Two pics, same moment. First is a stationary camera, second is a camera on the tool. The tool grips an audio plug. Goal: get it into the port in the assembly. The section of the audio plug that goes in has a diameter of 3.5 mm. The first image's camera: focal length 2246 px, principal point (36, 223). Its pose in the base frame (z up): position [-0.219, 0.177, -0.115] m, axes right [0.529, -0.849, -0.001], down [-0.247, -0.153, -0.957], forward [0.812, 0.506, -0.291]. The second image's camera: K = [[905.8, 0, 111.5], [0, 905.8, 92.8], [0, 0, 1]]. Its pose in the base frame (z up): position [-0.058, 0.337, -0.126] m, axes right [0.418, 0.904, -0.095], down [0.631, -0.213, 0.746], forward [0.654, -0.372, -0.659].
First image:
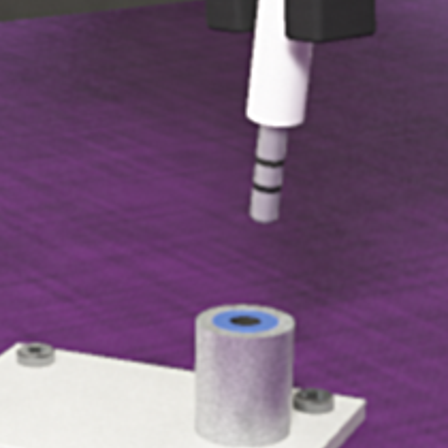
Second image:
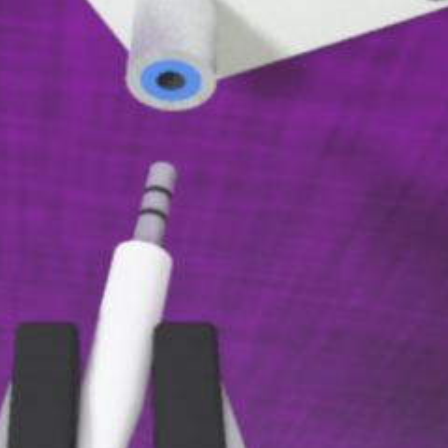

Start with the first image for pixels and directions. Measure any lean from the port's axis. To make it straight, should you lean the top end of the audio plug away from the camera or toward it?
away
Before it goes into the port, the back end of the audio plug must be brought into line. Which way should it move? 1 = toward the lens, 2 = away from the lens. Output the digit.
2
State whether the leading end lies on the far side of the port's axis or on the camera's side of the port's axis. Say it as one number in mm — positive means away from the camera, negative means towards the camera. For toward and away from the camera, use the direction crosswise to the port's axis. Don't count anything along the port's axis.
1.5
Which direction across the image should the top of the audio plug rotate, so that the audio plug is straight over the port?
Left
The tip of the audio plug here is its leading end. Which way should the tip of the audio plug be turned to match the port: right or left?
Right
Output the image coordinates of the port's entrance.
(245, 321)
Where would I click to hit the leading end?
(263, 219)
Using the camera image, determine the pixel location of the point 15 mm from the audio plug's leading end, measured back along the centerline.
(276, 108)
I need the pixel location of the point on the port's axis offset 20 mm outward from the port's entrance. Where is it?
(249, 171)
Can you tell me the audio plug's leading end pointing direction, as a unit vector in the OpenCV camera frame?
[-0.07, 0.92, 0.39]
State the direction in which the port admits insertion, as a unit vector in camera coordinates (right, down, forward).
[0.00, 0.96, 0.29]
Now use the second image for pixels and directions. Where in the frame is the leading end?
(164, 168)
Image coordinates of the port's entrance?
(170, 80)
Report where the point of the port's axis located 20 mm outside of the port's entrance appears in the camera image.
(162, 199)
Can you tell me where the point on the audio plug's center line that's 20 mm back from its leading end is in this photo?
(133, 301)
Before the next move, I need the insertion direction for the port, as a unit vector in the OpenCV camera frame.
[0.10, -0.75, 0.66]
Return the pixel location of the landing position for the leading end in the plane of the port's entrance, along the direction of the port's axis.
(169, 92)
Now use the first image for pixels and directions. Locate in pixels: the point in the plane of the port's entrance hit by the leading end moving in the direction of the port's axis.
(260, 317)
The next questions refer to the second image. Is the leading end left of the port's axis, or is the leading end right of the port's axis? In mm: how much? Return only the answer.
0.0 mm
